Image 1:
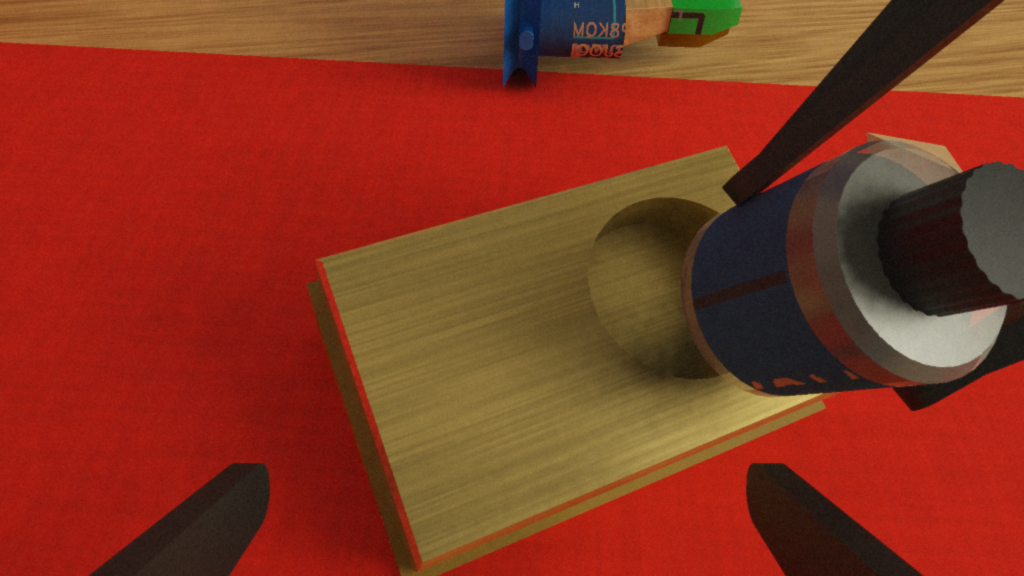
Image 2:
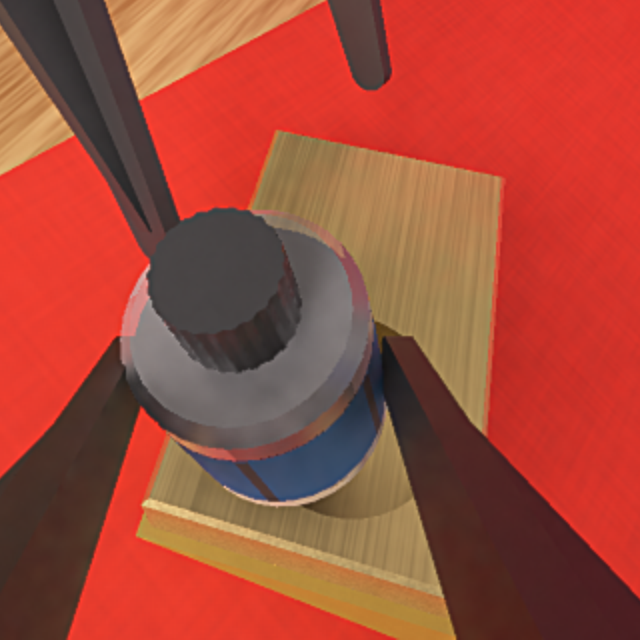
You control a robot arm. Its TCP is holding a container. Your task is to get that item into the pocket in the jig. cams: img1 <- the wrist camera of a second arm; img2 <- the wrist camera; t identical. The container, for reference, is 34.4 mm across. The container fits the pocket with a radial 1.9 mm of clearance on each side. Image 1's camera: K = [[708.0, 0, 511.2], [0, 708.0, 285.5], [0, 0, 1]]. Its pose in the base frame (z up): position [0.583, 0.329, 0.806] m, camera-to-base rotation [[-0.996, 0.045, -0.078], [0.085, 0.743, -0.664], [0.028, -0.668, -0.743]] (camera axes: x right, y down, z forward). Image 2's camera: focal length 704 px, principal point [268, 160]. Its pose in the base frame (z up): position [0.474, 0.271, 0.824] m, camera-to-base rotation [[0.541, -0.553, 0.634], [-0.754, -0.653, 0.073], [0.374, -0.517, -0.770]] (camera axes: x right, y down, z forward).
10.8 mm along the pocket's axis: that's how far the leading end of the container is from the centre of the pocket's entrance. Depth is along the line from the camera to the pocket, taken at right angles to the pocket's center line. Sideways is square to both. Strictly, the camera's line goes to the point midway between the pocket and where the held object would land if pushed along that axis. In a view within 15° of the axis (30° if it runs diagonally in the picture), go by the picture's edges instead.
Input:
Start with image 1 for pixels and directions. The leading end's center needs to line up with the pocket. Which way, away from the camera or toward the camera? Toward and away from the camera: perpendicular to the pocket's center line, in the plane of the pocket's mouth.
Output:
Toward

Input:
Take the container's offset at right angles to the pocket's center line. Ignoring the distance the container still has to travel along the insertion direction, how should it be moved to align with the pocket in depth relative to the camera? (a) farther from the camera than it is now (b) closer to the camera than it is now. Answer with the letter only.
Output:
b

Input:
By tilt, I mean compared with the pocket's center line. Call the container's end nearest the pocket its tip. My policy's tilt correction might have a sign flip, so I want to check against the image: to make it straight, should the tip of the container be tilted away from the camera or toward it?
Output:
The tip should be tilted away from the camera.

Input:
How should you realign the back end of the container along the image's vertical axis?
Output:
Tilt it up
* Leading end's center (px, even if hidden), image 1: [757, 301]
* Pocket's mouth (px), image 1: [682, 283]
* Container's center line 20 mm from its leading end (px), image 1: [841, 278]
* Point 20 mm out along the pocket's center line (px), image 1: [729, 240]
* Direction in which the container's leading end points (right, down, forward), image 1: [-0.33, 0.20, 0.92]
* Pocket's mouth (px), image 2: [344, 406]
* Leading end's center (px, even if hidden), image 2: [286, 399]
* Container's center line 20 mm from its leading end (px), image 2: [262, 354]
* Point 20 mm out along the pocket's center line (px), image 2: [355, 361]
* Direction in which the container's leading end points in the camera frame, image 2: [0.20, 0.60, 0.77]
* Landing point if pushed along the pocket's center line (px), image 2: [284, 422]
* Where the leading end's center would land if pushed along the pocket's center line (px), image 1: [729, 320]

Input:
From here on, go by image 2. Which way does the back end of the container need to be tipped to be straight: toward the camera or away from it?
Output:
The back end needs to be tipped away from the camera.

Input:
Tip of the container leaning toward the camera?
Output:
No
